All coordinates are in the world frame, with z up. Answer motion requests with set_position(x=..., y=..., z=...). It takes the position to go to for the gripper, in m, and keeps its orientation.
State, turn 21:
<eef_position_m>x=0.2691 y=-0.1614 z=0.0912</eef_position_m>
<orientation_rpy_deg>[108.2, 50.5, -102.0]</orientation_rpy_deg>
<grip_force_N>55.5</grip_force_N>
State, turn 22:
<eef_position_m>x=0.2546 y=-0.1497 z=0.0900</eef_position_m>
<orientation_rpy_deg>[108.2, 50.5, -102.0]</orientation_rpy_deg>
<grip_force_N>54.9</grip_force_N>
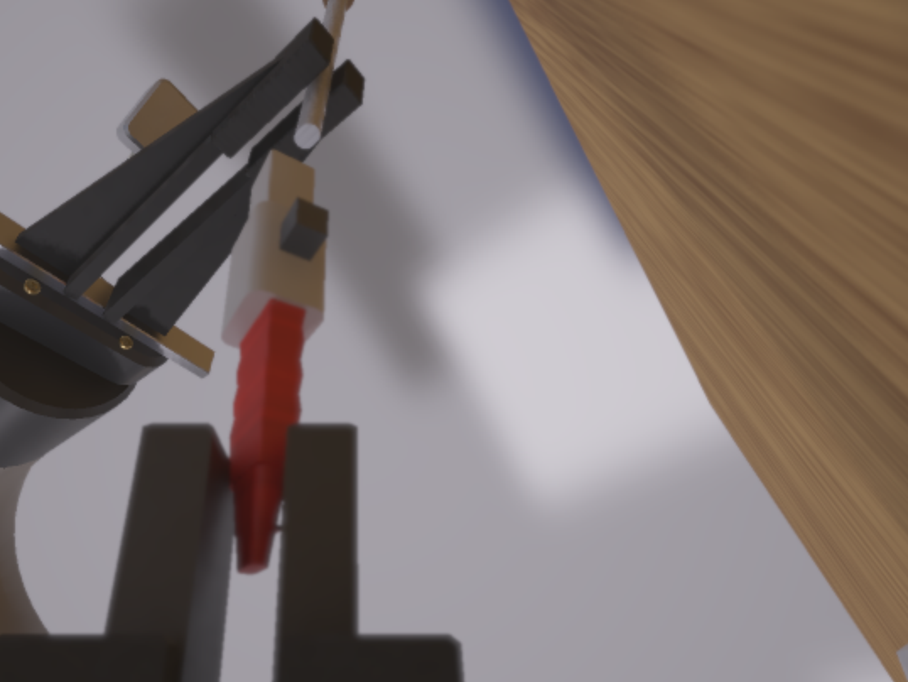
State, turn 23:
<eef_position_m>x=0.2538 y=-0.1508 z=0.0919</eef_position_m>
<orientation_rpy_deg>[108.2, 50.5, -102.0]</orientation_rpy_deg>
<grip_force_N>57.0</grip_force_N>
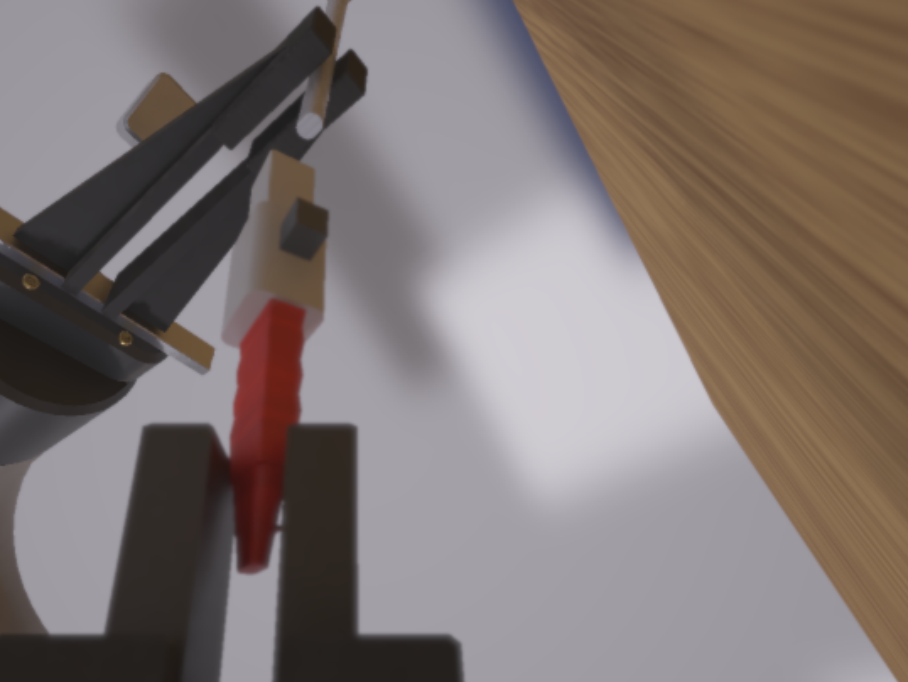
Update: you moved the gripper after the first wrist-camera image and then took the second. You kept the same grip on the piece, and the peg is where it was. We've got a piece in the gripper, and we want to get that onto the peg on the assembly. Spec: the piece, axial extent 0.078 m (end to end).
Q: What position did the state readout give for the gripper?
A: x=0.2538 y=-0.1508 z=0.0919
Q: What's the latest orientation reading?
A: [108.2, 50.5, -102.0]
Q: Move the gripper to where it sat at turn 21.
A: set_position(x=0.2691, y=-0.1614, z=0.0912)
